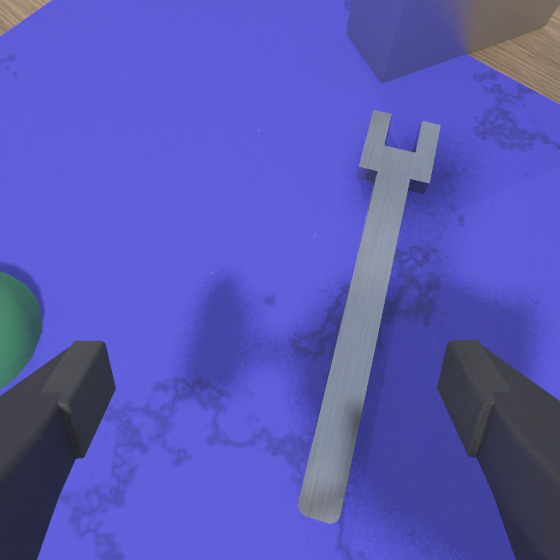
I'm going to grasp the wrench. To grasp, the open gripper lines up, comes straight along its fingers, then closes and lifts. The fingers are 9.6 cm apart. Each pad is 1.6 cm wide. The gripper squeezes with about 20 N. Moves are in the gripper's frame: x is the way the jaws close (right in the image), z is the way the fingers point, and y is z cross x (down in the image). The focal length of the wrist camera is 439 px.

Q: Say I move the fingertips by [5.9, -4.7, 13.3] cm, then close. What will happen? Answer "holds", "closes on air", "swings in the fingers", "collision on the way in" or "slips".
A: closes on air

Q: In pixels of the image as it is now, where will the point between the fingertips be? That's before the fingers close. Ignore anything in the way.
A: [393, 122]

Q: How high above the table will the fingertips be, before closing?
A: 4.3 cm
